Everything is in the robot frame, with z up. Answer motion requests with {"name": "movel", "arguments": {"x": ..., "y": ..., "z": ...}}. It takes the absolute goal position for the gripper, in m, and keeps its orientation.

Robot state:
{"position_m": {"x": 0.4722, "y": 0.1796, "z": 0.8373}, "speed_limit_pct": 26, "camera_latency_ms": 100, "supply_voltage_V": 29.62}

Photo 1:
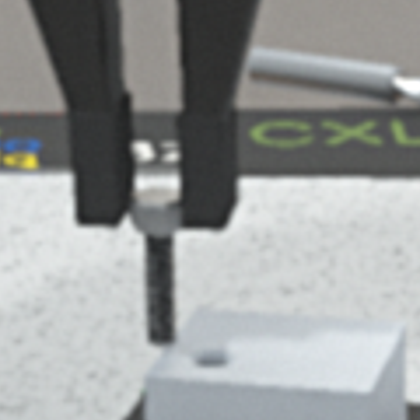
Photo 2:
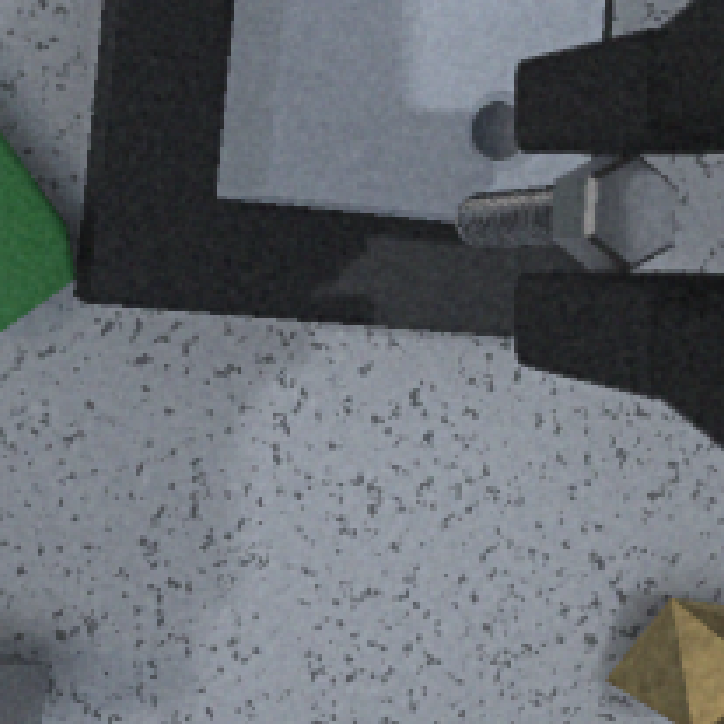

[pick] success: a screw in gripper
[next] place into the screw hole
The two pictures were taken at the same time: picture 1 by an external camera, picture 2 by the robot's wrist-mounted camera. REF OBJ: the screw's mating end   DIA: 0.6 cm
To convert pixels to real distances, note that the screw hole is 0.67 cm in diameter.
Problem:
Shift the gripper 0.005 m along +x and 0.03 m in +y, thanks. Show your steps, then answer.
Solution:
Now at {"x": 0.4722, "y": 0.1796, "z": 0.8373}
Move by {"x": 0.0050, "y": 0.0300, "z": 0.0000}
x: 0.4722 + 0.0050 = 0.4772
y: 0.1796 + 0.0300 = 0.2096
z: 0.8373 + 0.0000 = 0.8373
So: {"name": "movel", "arguments": {"x": 0.4772, "y": 0.2096, "z": 0.8373}}
